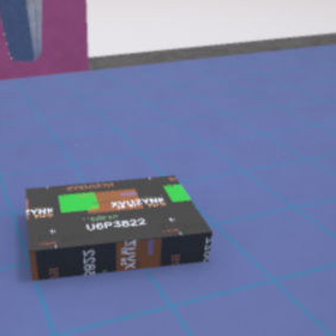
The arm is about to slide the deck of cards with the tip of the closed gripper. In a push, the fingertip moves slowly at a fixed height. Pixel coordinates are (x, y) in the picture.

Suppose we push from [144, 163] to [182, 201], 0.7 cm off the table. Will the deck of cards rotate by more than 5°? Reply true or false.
true
